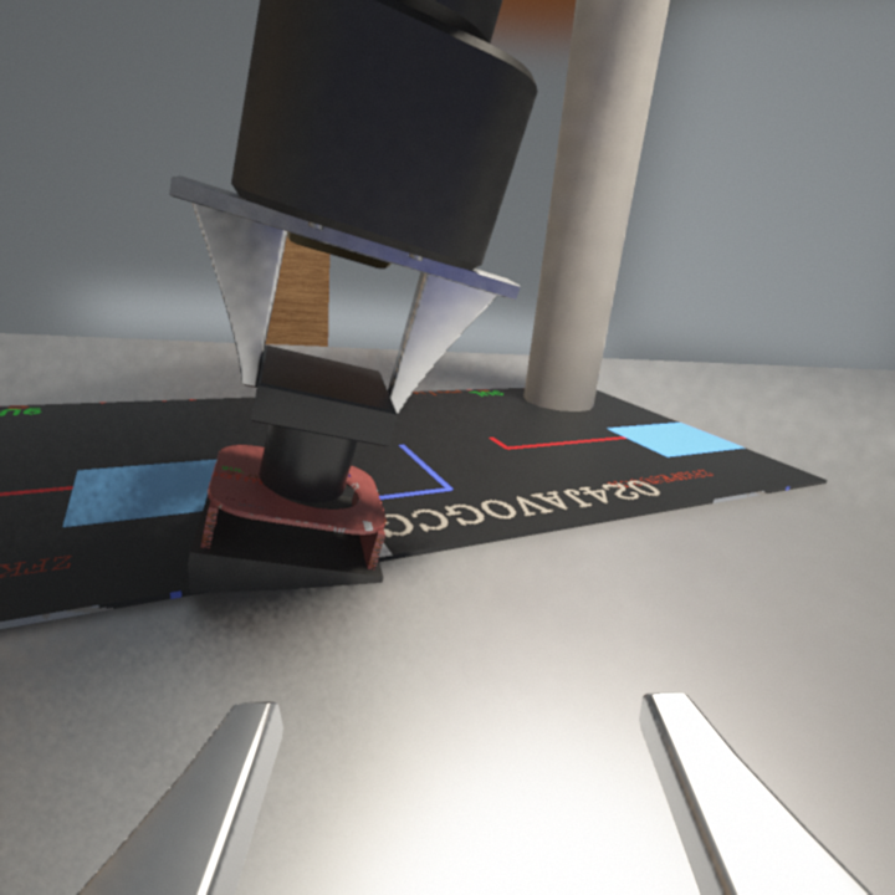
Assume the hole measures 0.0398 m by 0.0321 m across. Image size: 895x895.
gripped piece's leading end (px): [302, 480]

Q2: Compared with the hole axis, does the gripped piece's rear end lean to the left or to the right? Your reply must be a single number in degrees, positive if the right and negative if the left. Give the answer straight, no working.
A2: 0
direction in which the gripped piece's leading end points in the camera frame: [-0.30, 0.89, 0.35]
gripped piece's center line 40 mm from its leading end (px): [323, 392]
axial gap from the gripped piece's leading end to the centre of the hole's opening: 1.6 mm
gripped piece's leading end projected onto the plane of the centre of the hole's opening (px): [301, 483]
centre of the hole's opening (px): [313, 486]

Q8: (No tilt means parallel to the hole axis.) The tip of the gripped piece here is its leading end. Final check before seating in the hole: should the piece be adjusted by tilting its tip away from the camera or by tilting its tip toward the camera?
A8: It should be adjusted by tilting its tip 5° toward the camera.

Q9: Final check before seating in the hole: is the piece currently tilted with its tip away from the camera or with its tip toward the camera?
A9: It is tilted with its tip 5° away from the camera.
